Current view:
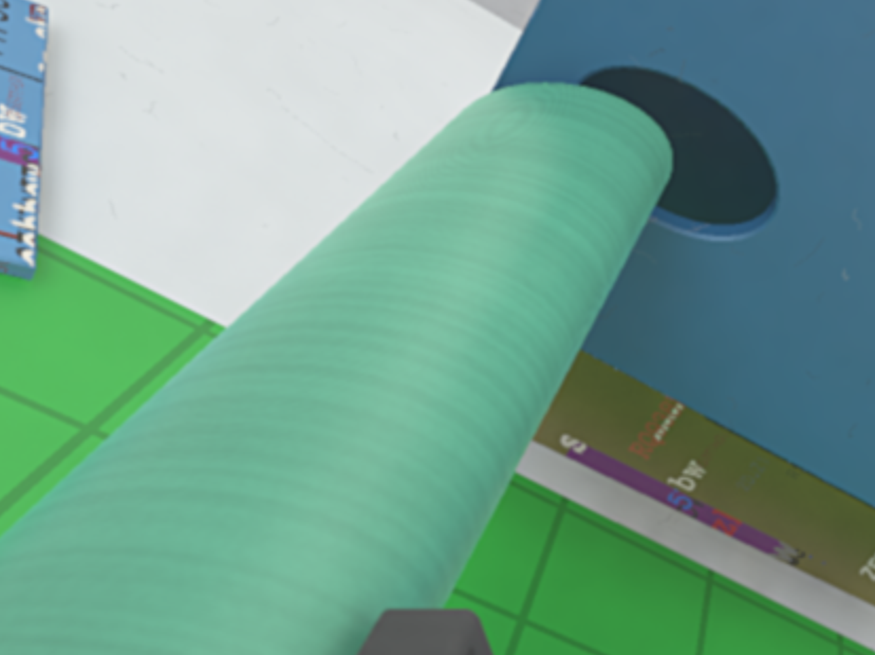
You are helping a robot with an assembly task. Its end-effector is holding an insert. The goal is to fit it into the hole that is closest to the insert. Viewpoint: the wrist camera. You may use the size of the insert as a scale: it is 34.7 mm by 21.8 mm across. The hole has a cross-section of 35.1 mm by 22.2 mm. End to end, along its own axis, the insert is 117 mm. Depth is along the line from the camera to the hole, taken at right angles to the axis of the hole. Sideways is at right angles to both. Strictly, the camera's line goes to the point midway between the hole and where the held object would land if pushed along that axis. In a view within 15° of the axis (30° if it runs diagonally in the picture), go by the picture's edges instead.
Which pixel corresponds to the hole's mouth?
x=676, y=157

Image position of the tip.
x=561, y=154

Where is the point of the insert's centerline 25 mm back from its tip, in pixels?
x=509, y=220

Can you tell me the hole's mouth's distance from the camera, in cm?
18.0 cm

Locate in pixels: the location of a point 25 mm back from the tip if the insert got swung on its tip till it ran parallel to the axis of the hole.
x=530, y=213

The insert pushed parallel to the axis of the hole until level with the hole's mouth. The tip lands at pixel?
x=563, y=149

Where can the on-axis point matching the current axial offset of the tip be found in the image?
x=675, y=162

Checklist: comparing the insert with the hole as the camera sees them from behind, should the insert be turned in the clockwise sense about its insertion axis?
Yes

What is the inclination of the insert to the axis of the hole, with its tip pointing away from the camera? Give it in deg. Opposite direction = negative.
-5

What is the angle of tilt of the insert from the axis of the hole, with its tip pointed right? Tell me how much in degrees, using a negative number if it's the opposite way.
5

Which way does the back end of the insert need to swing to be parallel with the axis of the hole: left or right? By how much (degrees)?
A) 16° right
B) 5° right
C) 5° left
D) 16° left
B
